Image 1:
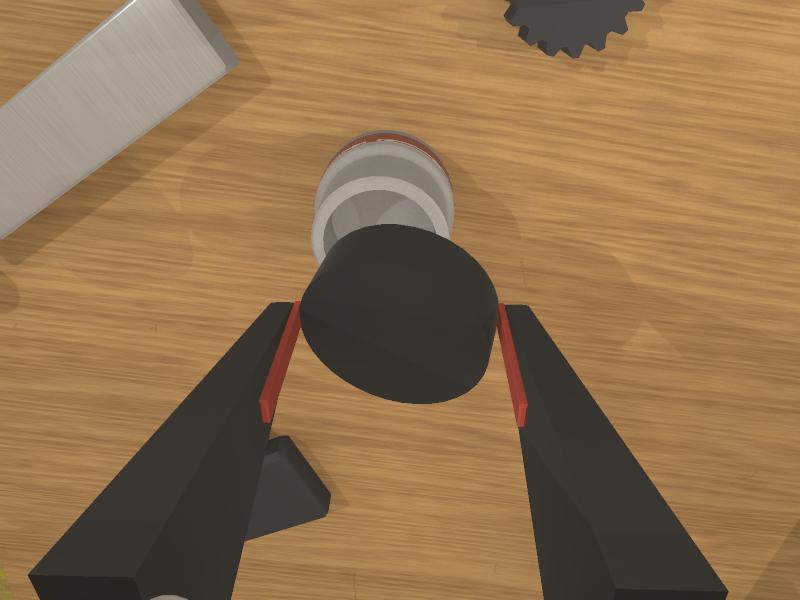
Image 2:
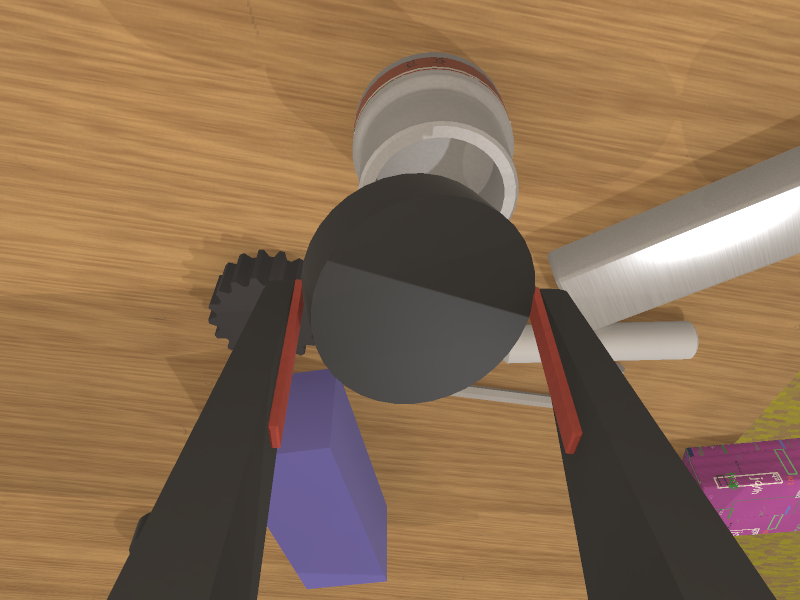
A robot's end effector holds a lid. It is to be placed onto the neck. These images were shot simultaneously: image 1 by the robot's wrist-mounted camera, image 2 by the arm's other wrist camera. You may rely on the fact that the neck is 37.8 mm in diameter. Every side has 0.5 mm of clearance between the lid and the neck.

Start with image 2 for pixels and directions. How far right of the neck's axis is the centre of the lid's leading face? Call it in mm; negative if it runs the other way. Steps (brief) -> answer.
Leading end at (407, 277), neck at (438, 198)
Gap along the axis ≈ 29.9 mm
Pushed straight on, it lands at (404, 198)
Its miss has a component of 33.9 px left
Scale that way ≈ 4.26 px/mm
Offset = 33.9 / 4.26 = 8.0 mm
Answer: -8.0

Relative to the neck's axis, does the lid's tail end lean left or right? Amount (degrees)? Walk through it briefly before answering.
Leading end at (407, 277)
10 mm back along its center line: (422, 300)
If it were straight, that would be at (408, 310)
The difference has a component of 14.8 px right
At about 5.45 px/mm, that's 14.8 / 5.45 = 2.7 mm
Its tail end leans asin(2.7 / 10) = 16° that way, so its leading end points left
Answer: 16° right

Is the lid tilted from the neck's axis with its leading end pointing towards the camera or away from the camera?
Away

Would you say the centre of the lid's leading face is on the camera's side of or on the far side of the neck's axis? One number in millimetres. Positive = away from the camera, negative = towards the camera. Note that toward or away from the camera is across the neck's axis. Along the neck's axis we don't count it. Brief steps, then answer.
Image 2: leading end at (407, 277), neck at (438, 198)
Image 1: leading end at (407, 299), neck at (380, 244)
Let g be the gap along the axis, d the offset away from image 2's camera, and s the offset to the right in image 2
s ≈ -8.0 mm
In image 2 it looks 14.3 mm out along the axis: 0.52 g + 0.85 d + 0.05 s = 14.3
In image 1 it looks 11.5 mm out along the axis: 0.42 g - 0.87 d + 0.26 s = 11.5
Solving: g = 30.1 mm, d = -1.1 mm
Answer: -1.1
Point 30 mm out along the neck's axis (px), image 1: (372, 299)
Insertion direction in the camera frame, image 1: [0.03, -0.50, 0.86]
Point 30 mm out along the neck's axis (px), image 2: (448, 278)
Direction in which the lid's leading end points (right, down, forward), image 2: [-0.27, -0.45, 0.85]
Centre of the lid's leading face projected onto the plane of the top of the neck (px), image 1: (409, 244)
